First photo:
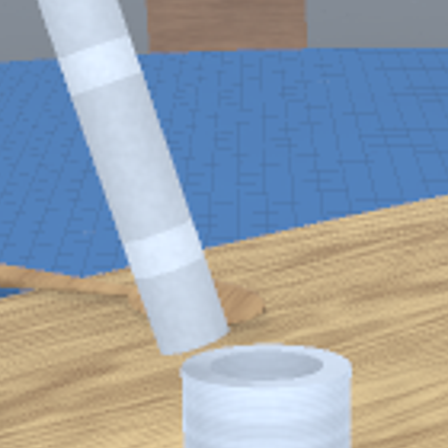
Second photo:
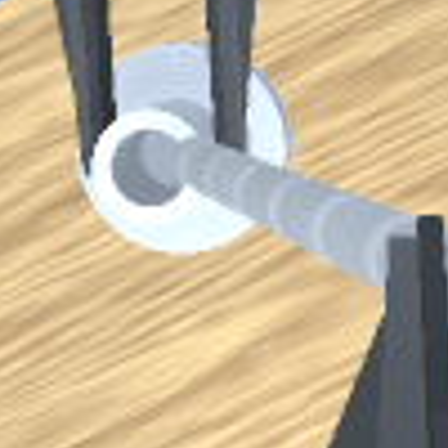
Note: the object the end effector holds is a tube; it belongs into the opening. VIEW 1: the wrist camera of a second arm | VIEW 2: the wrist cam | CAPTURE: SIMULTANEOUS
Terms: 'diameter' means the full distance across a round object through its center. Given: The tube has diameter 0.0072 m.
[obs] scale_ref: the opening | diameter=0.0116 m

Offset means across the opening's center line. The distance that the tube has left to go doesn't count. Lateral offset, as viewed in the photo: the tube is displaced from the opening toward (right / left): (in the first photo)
Left

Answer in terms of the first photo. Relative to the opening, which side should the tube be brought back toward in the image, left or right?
Right

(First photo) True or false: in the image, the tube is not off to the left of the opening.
False

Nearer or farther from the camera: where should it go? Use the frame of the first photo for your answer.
farther

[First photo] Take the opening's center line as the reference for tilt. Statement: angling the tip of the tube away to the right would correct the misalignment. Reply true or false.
false
